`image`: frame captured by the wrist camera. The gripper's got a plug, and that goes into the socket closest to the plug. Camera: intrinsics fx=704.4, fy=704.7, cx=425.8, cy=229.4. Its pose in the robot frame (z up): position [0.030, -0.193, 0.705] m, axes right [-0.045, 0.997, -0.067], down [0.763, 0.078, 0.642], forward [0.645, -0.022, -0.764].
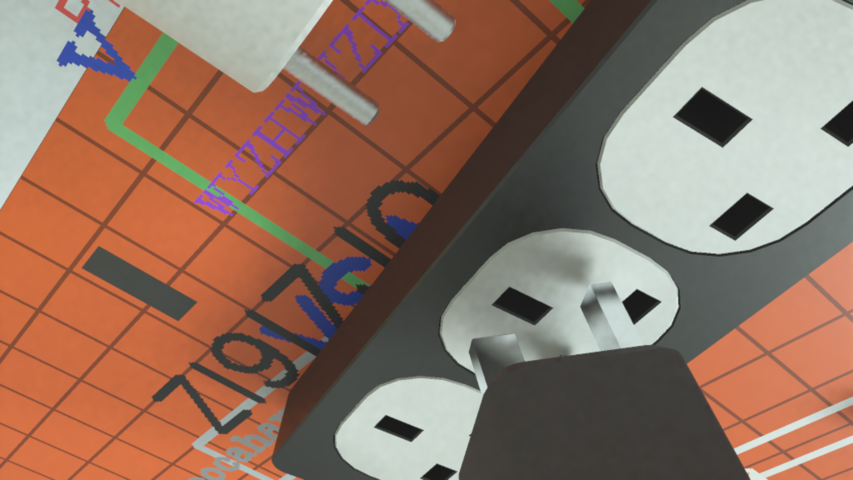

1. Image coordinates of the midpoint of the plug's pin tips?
(529, 335)
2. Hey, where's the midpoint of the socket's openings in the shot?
(555, 322)
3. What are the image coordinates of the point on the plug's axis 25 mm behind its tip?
(579, 464)
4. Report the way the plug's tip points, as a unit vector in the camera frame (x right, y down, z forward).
[-0.22, -0.71, 0.66]
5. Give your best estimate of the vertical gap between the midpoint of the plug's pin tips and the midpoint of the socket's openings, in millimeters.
4.6 mm
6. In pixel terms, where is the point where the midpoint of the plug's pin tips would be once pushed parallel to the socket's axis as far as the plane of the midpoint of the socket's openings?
(528, 317)
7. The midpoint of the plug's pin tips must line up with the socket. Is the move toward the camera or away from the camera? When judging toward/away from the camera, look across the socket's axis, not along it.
Away
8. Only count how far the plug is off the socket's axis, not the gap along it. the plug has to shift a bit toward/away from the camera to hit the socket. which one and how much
away, 1.8 mm
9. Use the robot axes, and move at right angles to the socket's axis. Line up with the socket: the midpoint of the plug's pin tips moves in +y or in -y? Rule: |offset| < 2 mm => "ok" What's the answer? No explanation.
+y
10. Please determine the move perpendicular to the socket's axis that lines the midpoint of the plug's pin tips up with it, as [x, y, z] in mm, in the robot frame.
[0.8, 5.1, 0.0]
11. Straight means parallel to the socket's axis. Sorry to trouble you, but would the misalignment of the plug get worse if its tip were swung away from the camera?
No
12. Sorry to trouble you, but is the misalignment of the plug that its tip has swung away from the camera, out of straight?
No
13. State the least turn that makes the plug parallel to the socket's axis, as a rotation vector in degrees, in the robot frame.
[17, -6, 0]
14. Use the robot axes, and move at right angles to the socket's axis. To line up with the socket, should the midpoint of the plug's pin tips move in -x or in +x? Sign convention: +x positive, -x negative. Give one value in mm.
0.8
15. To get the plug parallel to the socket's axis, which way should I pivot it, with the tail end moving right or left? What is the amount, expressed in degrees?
Left, 15°
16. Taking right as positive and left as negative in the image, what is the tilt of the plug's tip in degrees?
-15°
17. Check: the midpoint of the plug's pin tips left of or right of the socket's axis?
Left
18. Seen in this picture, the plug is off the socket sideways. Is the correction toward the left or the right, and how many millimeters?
Toward the right, 4.8 mm
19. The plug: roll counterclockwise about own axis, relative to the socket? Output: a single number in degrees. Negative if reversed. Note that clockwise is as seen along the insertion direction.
25
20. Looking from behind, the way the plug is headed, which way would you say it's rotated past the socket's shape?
Counterclockwise.
